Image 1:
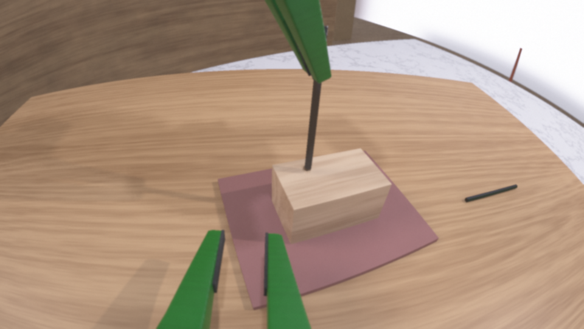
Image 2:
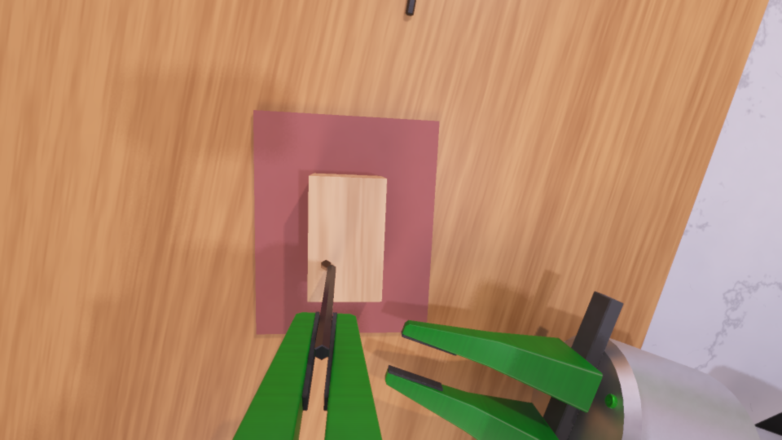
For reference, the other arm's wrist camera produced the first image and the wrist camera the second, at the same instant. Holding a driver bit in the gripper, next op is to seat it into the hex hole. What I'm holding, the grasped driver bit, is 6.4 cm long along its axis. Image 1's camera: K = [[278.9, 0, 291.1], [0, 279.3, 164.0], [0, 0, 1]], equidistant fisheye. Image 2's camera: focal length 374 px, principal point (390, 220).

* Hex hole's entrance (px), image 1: (307, 168)
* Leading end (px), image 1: (308, 167)
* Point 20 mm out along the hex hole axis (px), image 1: (311, 132)
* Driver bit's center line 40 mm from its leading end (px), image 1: (317, 87)
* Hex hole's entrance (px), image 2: (326, 265)
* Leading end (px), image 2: (331, 268)
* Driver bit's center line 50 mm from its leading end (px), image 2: (325, 324)
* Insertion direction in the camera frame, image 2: [-0.12, -0.16, 0.98]
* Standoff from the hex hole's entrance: 2.5 mm
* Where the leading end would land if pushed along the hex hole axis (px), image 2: (332, 266)
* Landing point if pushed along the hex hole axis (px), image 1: (307, 171)
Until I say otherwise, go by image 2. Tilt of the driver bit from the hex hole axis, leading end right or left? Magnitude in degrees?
0°
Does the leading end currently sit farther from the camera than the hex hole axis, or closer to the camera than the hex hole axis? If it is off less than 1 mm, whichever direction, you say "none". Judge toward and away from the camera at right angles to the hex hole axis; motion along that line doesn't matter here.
none
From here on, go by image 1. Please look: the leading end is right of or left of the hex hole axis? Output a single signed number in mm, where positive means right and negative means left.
0.4
